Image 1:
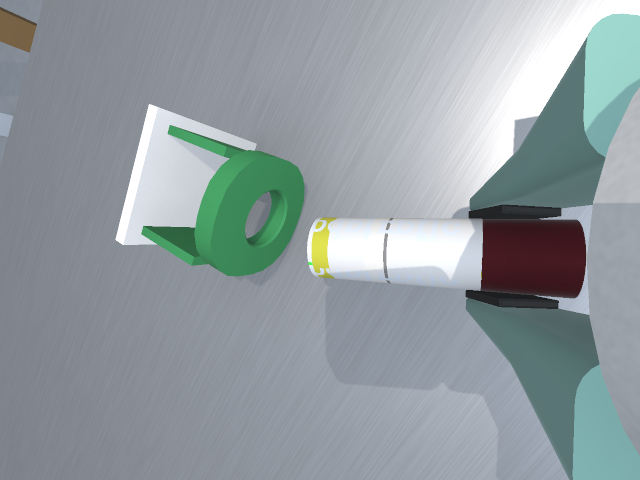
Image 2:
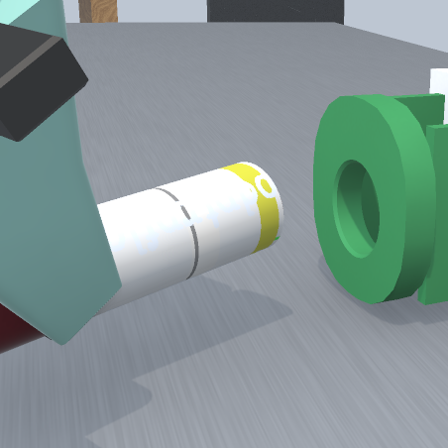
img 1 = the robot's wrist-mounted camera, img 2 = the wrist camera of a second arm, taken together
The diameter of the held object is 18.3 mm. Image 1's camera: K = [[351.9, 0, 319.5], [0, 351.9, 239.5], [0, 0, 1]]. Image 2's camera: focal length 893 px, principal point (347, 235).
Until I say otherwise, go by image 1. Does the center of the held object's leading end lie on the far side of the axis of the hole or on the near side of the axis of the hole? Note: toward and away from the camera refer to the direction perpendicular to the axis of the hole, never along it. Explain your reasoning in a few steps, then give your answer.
Image 1: tip at (319, 247), hole at (267, 219)
Image 2: tip at (253, 205), hole at (354, 209)
Let g be the gap along the axis, d the offset away from image 1's camera, and s the offset downward in image 1
s ≈ 0.9 mm
In image 1 it looks 17.6 mm out along the axis: 0.83 g + 0.56 d = 17.6
In image 2 it looks -3.3 mm across the axis (down is positive): 0.86 d - 0.52 s = -3.3
Solving: g = 23.4 mm, d = -3.3 mm
Final answer: Near side
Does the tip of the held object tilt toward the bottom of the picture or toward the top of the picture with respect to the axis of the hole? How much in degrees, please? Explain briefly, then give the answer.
Tip at (319, 247)
50 mm back along its center line: (502, 255)
If it were straight, that would be at (485, 327)
The difference has a component of 72.7 px toward the top of the picture
At about 4.04 px/mm, that's 72.7 / 4.04 = 18.0 mm
Its tail end leans asin(18.0 / 50) = 21° that way, so its tip points toward the bottom of the picture
Final answer: 21° down
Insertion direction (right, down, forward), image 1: [-0.82, -0.39, 0.42]
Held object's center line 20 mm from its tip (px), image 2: (175, 232)
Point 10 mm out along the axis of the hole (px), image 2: (313, 214)
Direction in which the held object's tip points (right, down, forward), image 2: [0.66, -0.28, 0.70]
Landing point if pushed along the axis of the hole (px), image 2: (355, 193)
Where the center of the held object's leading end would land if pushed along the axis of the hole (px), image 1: (261, 219)
